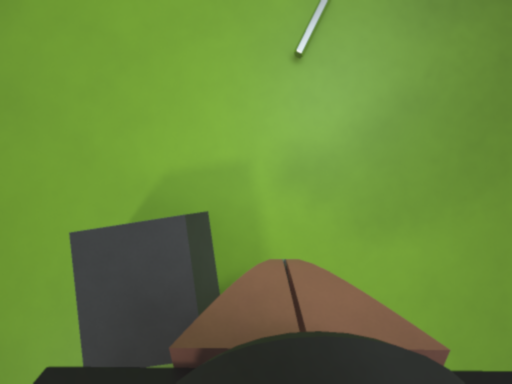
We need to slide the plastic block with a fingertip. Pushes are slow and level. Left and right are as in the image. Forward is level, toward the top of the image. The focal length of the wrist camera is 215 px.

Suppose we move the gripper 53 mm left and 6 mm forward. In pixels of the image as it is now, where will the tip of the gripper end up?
[175, 249]

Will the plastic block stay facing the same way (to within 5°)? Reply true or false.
false
